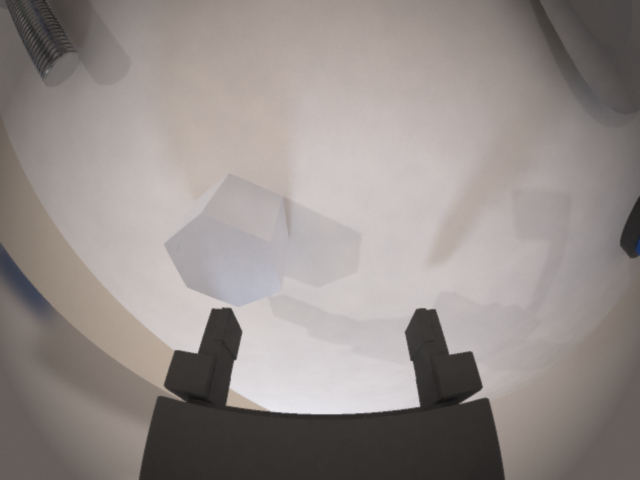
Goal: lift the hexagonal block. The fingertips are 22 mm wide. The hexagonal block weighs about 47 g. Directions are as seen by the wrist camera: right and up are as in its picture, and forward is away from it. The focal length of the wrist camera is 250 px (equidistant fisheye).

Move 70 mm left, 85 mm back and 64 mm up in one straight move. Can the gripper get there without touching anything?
Yes.

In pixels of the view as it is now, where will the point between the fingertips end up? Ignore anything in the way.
(75, 170)
